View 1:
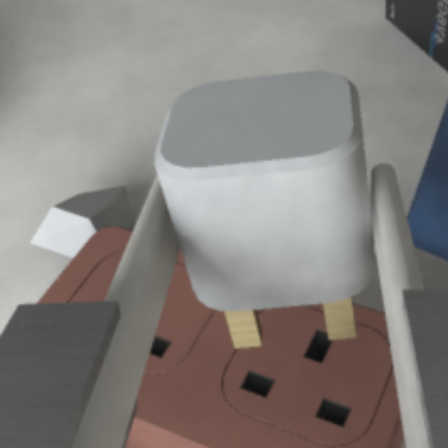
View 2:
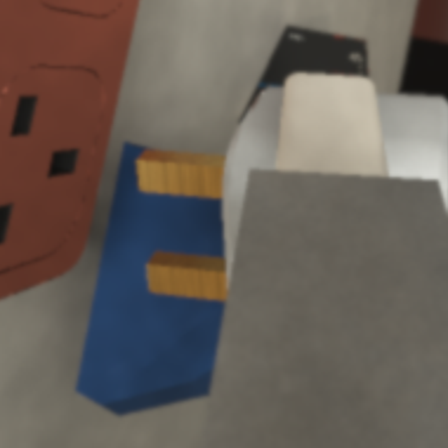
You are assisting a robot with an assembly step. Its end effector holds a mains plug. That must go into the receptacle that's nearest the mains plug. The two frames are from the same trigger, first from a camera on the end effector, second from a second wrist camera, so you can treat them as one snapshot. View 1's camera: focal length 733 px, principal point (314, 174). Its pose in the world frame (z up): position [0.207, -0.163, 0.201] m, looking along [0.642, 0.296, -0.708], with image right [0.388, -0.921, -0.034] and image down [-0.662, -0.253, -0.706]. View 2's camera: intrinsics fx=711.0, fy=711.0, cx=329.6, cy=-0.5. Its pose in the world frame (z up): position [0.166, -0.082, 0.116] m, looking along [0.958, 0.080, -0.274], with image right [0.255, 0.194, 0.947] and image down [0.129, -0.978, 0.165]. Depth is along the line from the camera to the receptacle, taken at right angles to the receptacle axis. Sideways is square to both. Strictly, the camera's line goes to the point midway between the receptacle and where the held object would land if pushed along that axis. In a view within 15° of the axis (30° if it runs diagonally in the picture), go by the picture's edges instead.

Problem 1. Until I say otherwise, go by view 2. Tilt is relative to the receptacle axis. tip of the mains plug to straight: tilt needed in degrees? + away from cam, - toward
+4°

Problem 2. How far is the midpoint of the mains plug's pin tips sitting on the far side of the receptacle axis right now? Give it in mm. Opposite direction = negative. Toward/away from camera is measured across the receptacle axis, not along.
-1.8

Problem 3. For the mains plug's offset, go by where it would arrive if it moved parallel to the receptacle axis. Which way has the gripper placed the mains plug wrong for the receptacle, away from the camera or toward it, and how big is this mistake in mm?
Toward the camera, 1.8 mm.

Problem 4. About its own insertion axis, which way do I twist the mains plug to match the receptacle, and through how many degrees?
Clockwise, through 24 degrees.

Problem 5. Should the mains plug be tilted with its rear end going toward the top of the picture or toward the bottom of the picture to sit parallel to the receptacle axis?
down
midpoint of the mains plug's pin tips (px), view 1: (296, 307)
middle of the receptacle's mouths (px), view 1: (308, 368)
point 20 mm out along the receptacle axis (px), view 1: (305, 327)
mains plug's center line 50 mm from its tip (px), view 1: (262, 137)
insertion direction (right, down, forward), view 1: [0.03, 0.71, 0.71]
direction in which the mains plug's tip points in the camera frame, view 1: [0.12, 0.80, 0.59]
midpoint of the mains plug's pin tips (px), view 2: (165, 193)
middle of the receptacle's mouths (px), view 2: (42, 165)
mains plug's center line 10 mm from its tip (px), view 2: (213, 198)
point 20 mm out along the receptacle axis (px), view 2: (123, 188)
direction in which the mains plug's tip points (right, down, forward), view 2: [-0.99, -0.04, 0.16]
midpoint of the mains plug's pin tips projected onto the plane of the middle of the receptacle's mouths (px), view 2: (39, 159)
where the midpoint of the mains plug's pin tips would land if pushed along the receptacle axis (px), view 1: (301, 371)
